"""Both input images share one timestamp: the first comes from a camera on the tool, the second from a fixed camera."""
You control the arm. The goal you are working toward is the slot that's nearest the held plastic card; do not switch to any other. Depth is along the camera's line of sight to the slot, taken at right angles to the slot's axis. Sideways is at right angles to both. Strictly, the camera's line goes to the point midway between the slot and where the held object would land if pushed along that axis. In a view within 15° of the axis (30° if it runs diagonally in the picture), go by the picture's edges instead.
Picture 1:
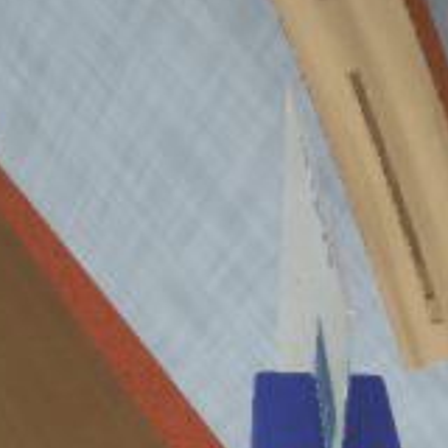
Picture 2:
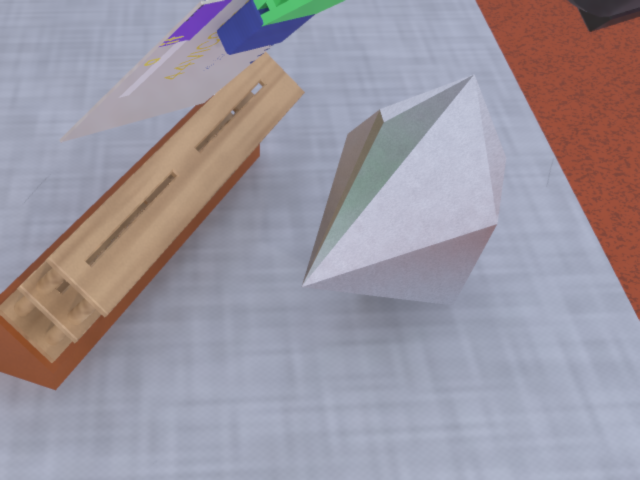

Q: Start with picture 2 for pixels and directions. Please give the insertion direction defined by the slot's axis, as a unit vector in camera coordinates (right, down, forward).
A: [-0.61, 0.47, 0.64]

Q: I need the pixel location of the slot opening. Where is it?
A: (134, 215)

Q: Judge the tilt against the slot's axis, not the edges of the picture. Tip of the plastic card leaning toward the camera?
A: No

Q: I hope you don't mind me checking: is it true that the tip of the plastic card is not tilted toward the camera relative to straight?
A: Yes

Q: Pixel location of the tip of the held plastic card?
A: (135, 120)

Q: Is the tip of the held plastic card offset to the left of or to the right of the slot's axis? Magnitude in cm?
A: 2.1 cm left

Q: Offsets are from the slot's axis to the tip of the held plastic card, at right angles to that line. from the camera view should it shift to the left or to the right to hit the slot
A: to the right

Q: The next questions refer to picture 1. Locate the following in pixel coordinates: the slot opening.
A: (398, 200)

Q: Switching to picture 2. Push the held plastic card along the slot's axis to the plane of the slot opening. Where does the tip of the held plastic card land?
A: (98, 159)

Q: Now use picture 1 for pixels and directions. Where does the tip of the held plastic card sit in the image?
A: (284, 226)

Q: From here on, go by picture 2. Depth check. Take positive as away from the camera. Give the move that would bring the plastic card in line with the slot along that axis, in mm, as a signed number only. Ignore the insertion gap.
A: -7

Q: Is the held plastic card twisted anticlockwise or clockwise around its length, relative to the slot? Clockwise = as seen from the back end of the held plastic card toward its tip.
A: clockwise

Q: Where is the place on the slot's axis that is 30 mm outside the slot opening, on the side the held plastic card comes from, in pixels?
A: (185, 167)

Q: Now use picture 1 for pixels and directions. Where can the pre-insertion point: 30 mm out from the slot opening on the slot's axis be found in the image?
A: (405, 233)

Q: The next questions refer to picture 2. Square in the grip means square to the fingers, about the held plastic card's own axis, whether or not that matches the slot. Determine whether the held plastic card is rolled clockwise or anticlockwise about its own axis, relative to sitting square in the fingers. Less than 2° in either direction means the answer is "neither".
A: neither

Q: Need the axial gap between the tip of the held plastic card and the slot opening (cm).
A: 2.3

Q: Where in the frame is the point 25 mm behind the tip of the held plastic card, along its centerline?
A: (172, 87)

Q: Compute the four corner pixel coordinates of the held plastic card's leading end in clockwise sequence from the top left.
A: (63, 138), (199, 101), (200, 104), (64, 141)

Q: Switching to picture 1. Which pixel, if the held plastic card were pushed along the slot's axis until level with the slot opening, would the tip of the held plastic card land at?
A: (291, 201)
